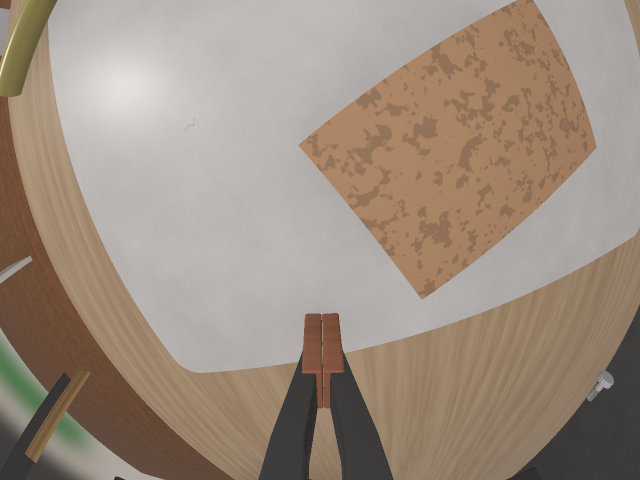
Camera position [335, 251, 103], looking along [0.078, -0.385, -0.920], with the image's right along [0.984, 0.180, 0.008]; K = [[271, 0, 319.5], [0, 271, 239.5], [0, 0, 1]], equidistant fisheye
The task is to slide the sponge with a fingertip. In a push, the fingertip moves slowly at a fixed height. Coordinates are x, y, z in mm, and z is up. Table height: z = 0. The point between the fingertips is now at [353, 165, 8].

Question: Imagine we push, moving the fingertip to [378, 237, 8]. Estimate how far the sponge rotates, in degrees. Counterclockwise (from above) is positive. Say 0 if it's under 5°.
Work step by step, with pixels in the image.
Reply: The push goes from [322, 334] to [423, 194].
In the image, it goes mostly up.
The center of mass is at [473, 134]. Projected to the push's height, it's at [464, 133].
The push's line passes through the center of mass.
Pushing up, through the center of mass, slides it with almost no turn.
Answer: 0

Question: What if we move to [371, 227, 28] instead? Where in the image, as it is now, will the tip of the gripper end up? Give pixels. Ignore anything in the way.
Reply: [416, 233]

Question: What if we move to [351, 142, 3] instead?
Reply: [310, 357]

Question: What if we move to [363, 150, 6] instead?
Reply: [335, 352]

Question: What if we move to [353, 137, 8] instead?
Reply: [312, 370]

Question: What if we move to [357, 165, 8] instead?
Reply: [331, 335]
